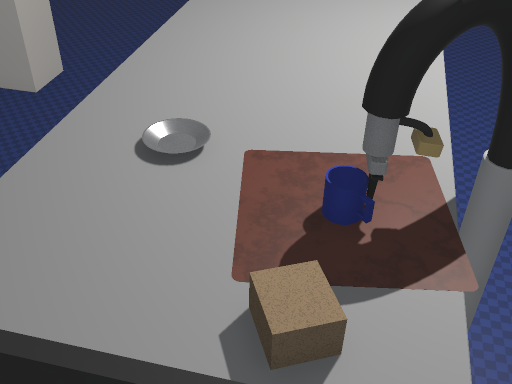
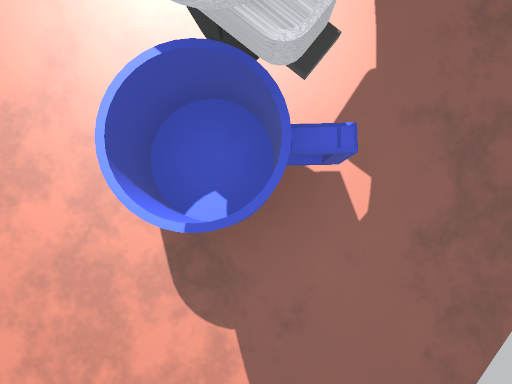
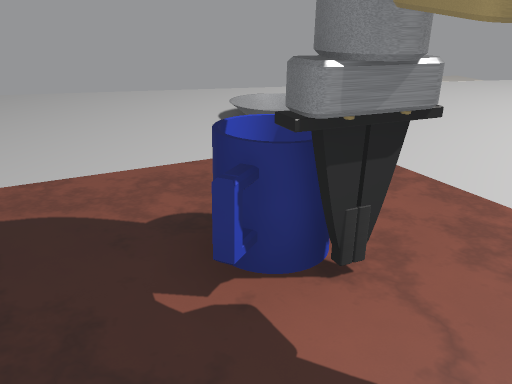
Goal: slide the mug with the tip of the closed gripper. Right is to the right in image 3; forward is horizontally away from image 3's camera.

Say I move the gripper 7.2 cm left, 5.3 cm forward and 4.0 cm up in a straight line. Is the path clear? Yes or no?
No
